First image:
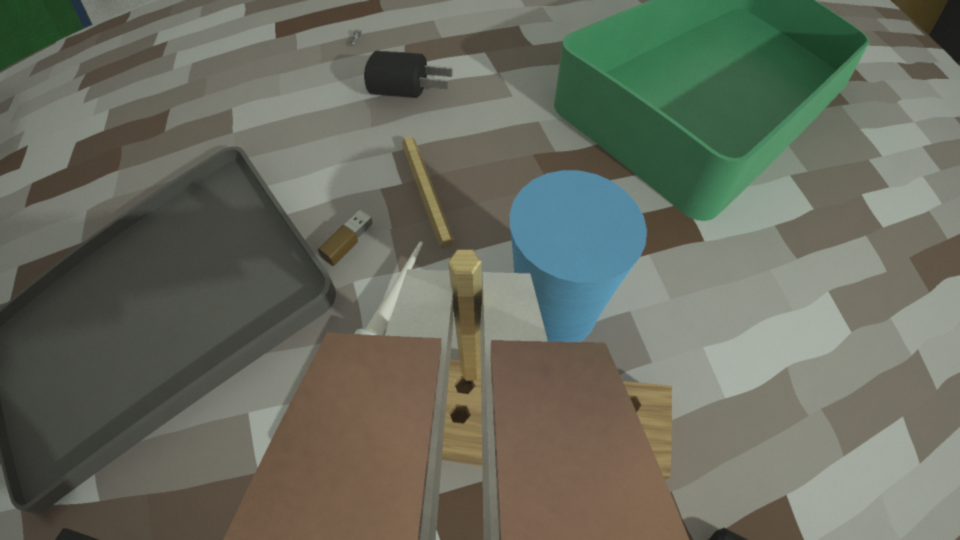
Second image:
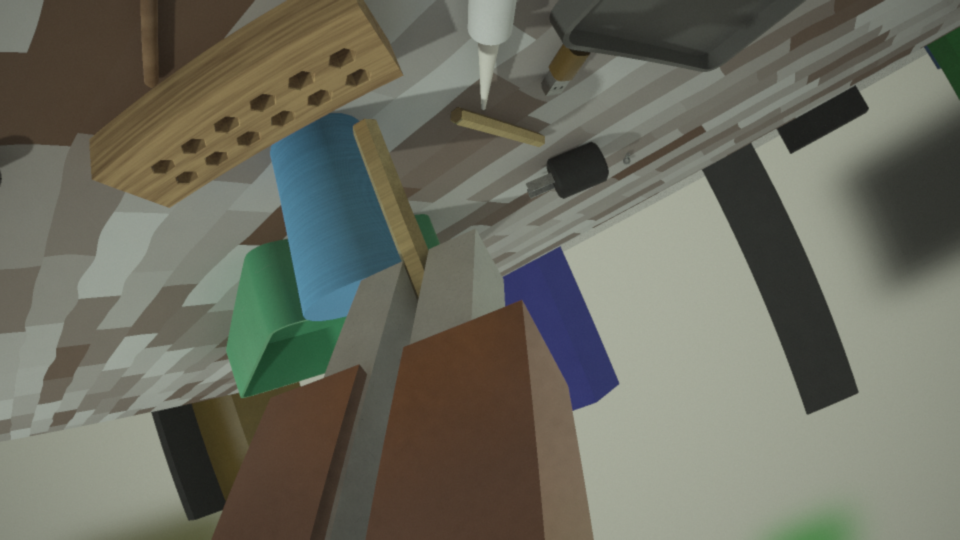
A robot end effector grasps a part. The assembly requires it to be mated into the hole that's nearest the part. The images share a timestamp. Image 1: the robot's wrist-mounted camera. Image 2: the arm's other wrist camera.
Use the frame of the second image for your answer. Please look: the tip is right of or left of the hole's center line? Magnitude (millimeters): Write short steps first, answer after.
Tip at (364, 125), hole at (358, 78)
Gap along the axis ≈ 16.1 mm
Pushed straight in, it lands at (348, 82)
Its miss has a component of 10.4 px left
Scale that way ≈ 3.36 px/mm
Offset = 10.4 / 3.36 = 3.1 mm
Answer: left, 3.1 mm
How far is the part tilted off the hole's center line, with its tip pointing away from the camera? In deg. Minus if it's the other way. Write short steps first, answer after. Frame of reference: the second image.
Tip at (364, 125)
30 mm back along its center line: (399, 216)
If it were straight, that would be at (398, 217)
The difference has a component of 0.1 px toward the camera
At about 1.28 px/mm, that's 0.1 / 1.28 = 0.1 mm
Its back end leans asin(0.1 / 30) = 0° that way
Answer: 0
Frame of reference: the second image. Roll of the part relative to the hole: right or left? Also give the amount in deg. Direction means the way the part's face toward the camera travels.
left, 7 deg
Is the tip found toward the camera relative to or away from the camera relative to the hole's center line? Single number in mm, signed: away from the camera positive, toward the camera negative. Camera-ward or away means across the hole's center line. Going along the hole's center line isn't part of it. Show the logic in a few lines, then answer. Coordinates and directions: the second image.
The second image: tip at (364, 125), hole at (358, 78)
The first image: tip at (471, 372), hole at (464, 384)
Let g be the gap along the axis, d the offset away from the second image's camera, and s the offset to the right in the second image
s ≈ -3.1 mm
In the second image it looks 13.3 mm out along the axis: 0.81 g + 0.58 d + 0.01 s = 13.3
In the first image it looks 4.3 mm out along the axis: 0.32 g + 0.86 d + 0.39 s = 4.3
Solving: g = 16.2 mm, d = 0.4 mm
Answer: 0.4
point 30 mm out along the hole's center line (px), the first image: (462, 355)
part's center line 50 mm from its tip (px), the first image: (467, 309)
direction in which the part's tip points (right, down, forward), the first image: [0.01, 0.52, 0.85]
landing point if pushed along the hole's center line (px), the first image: (472, 386)
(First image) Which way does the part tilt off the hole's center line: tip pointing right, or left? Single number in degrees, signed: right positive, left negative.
1
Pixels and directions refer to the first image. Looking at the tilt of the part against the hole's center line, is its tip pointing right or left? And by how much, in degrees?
right, 1 deg
